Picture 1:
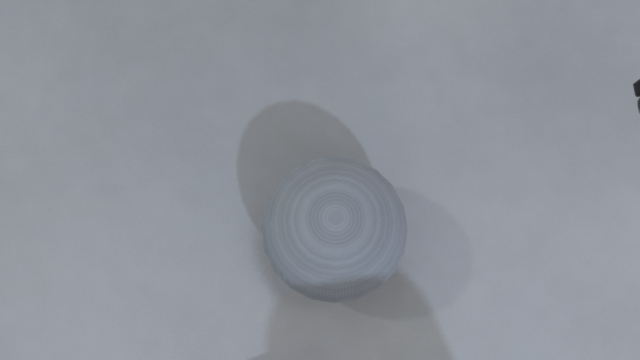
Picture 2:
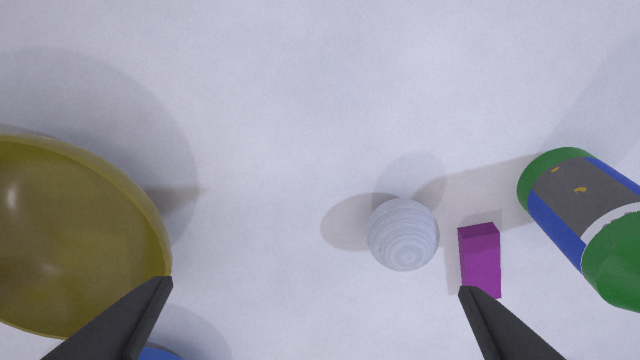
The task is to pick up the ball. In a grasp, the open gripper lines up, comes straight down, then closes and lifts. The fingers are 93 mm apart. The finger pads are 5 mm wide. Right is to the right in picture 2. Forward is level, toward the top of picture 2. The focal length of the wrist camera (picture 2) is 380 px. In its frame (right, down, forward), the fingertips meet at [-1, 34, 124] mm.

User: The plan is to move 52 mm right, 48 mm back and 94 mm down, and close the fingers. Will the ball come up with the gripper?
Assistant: Yes.
